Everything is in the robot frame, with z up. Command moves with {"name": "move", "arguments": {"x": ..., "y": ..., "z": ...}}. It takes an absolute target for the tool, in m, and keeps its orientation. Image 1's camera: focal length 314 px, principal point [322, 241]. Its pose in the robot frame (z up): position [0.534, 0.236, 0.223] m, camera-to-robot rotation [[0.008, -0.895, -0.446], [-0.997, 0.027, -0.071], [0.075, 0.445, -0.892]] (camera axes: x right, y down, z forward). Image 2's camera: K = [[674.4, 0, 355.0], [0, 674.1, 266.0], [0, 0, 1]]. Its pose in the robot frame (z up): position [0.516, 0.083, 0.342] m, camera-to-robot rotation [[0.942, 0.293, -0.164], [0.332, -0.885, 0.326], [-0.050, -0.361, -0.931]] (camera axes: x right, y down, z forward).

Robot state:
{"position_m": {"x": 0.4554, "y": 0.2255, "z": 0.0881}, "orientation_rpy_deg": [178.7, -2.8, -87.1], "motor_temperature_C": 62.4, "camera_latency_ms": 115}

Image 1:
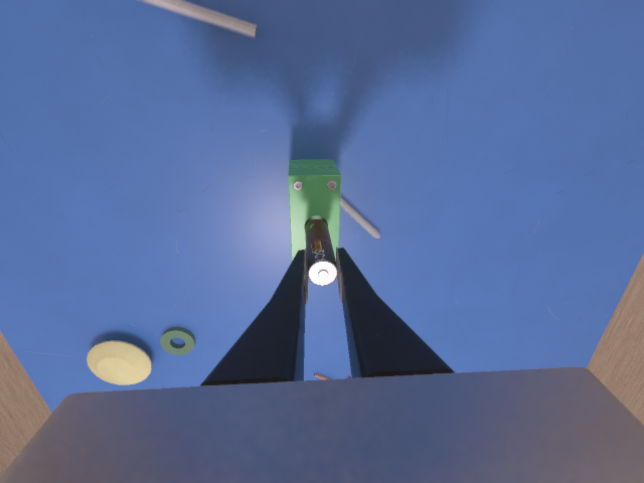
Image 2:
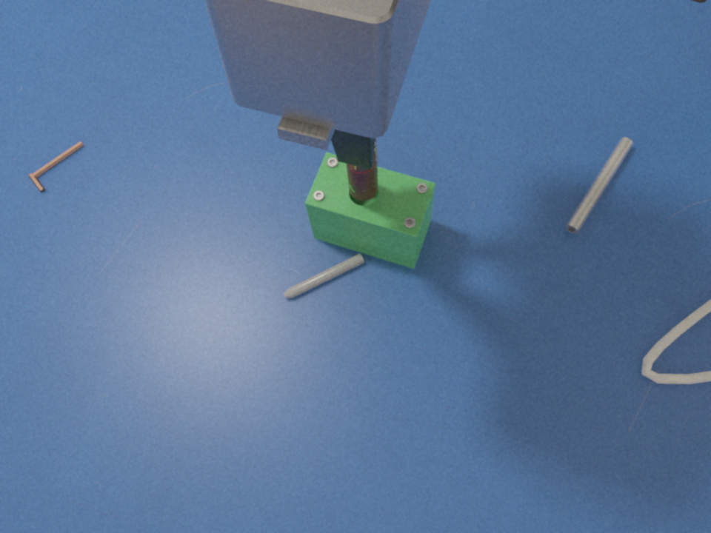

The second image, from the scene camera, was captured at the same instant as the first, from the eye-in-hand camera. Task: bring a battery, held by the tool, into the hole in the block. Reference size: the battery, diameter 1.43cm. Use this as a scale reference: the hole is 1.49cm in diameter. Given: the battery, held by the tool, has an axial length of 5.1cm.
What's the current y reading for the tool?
0.2255

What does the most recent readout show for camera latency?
115 ms

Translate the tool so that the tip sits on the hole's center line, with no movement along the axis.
{"name": "move", "arguments": {"x": 0.4552, "y": 0.2255, "z": 0.0881}}

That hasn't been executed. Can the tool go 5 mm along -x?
{"name": "move", "arguments": {"x": 0.4504, "y": 0.2255, "z": 0.0881}}
